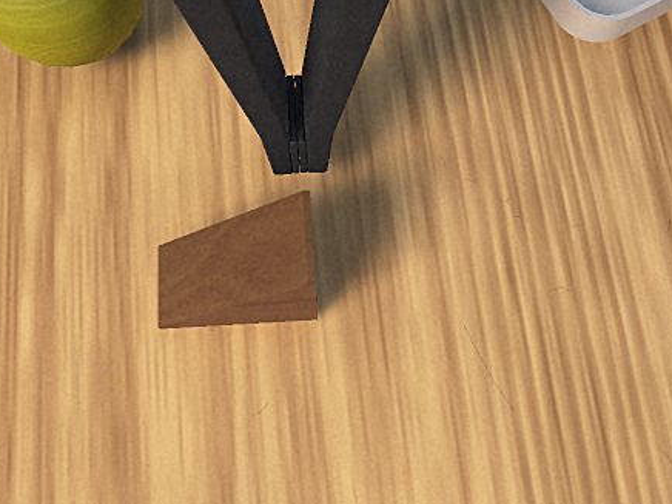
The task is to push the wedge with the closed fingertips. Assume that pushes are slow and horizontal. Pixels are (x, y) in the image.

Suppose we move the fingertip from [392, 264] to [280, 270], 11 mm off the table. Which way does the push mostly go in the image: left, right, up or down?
left

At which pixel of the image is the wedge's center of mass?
[255, 269]

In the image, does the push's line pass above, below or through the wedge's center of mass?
Through it

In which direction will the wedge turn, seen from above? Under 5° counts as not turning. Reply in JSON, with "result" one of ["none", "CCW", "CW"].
{"result": "none"}
